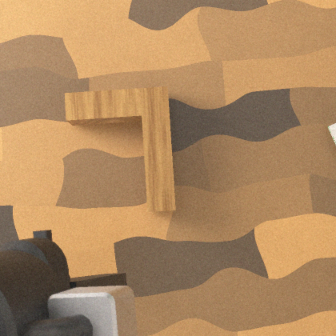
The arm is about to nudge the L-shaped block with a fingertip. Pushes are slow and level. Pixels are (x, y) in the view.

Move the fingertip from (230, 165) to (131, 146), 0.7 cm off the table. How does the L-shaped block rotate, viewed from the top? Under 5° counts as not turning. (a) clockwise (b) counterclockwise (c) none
a

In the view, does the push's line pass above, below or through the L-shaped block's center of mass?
Below it

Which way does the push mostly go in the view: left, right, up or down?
left
